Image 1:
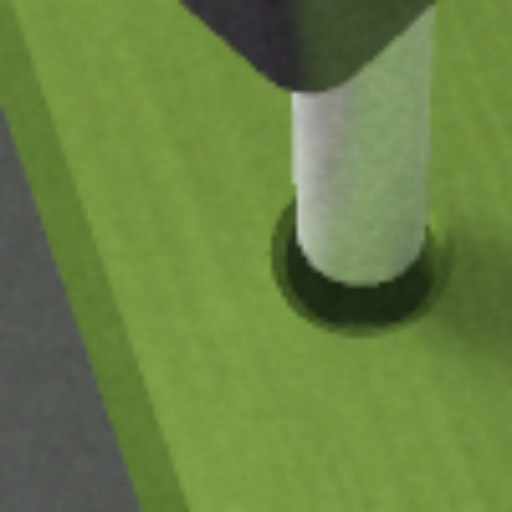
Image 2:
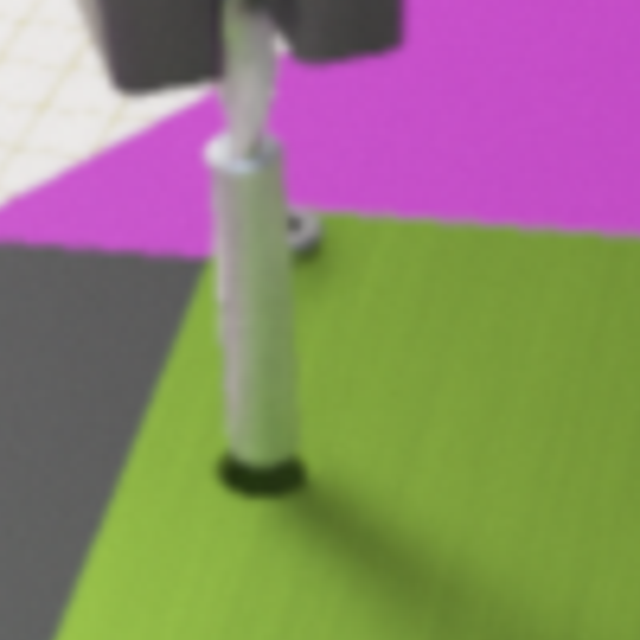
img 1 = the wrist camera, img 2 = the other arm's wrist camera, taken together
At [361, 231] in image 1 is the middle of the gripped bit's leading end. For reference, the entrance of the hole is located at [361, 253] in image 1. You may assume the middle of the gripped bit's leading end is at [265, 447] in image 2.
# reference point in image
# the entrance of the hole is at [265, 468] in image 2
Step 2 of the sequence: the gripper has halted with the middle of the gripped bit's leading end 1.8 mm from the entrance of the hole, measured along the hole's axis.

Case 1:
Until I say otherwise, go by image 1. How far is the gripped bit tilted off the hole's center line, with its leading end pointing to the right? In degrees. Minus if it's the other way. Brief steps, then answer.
Leading end at [361, 231]
10 mm back along its center line: [361, 125]
If it were straight, that would be at [361, 125]
The difference has a component of 0.3 px to the right
At about 25.67 px/mm, that's 0.3 / 25.67 = 0.0 mm
Its rear end leans asin(0.0 / 10) = 0° that way
Answer: 0
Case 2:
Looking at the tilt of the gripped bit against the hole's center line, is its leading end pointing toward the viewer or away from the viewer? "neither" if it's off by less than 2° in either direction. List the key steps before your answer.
Leading end at [361, 231]
10 mm back along its center line: [361, 125]
If it were straight, that would be at [361, 125]
The difference has a component of 0.5 px toward the viewer
At about 23.08 px/mm, that's 0.5 / 23.08 = 0.0 mm
Its rear end leans asin(0.0 / 10) = 0° that way
Answer: neither
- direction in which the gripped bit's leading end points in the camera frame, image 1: [0.00, 0.41, 0.91]
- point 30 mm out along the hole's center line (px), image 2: [243, 125]
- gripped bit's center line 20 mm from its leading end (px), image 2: [251, 223]
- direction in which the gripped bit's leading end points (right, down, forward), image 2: [0.04, 0.81, 0.59]
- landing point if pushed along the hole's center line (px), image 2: [266, 466]
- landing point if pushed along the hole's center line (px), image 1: [361, 248]
